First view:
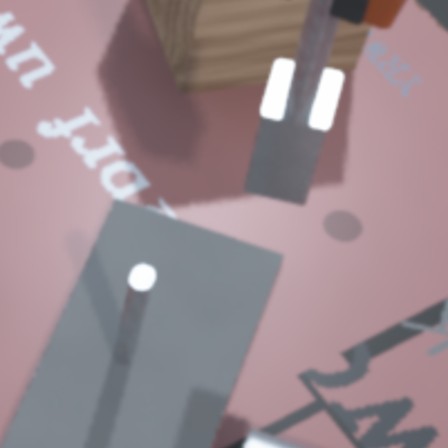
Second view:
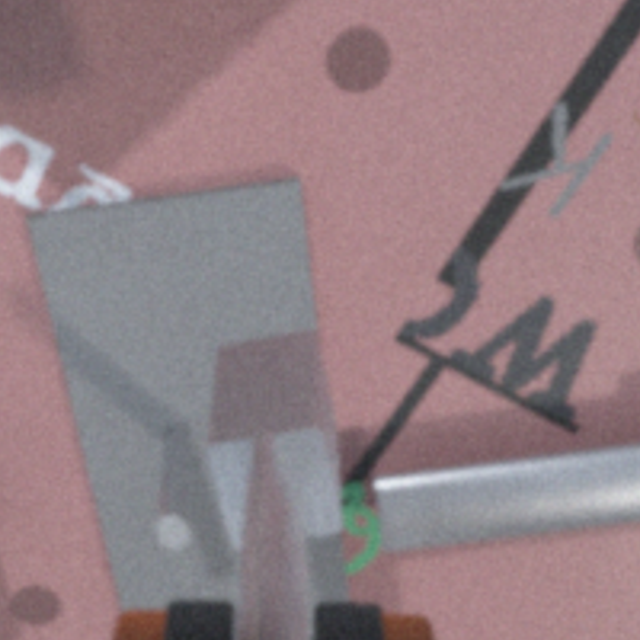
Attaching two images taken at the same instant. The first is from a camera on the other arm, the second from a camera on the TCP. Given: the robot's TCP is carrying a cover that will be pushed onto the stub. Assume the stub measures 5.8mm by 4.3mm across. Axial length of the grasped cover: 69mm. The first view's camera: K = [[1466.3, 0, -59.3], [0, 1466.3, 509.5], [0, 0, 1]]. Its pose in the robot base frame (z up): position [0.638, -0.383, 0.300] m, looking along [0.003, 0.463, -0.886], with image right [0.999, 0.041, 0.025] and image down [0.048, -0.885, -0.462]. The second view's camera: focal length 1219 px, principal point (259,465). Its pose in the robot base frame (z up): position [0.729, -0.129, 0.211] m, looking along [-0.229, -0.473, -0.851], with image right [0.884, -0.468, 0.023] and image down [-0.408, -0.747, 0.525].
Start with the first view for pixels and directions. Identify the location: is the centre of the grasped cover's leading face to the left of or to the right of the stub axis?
right
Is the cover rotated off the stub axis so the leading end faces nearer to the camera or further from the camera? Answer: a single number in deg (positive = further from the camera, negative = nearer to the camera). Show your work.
Leading end at (281,173)
30 mm back along its center line: (311,60)
If it were straight, that would be at (320,59)
The difference has a component of 3.8 px nearer to the camera
At about 4.17 px/mm, that's 3.8 / 4.17 = 0.9 mm
Its tail end leans asin(0.9 / 30) = 2° that way, so its leading end points further from the camera
Final answer: 2
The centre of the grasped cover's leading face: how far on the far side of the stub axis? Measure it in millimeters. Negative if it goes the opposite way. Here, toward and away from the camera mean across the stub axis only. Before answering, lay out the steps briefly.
The first view: leading end at (281,173), stub at (142,277)
The second view: leading end at (277,385), stub at (172,532)
Let g be the gap along the axis, d the offset away from the first view's camera, and s the offset to the right in the first view
s ≈ 19.8 mm
In the first view it looks 25.1 mm out along the axis: 0.61 g + 0.79 d - 0.04 s = 25.1
In the second view it looks -18.3 mm out along the axis: 0.57 g - 0.78 d - 0.25 s = -18.3
Solving: g = 10.4 mm, d = 24.7 mm
Final answer: 24.7
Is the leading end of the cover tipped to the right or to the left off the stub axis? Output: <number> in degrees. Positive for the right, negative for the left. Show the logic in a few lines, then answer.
Leading end at (281,173)
30 mm back along its center line: (311,60)
If it were straight, that would be at (320,59)
The difference has a component of 8.6 px to the left
At about 5.79 px/mm, that's 8.6 / 5.79 = 1.5 mm
Its tail end leans asin(1.5 / 30) = 3° that way, so its leading end points to the right
Final answer: 3
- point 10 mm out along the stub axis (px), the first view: (150,245)
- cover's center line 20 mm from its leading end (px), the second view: (275,480)
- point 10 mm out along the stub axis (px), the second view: (169,575)
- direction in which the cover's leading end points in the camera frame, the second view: [0.02, -0.56, 0.83]
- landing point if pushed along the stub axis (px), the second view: (274,347)
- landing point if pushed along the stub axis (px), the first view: (268,208)
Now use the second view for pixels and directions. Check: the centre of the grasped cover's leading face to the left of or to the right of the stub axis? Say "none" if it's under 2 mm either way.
right
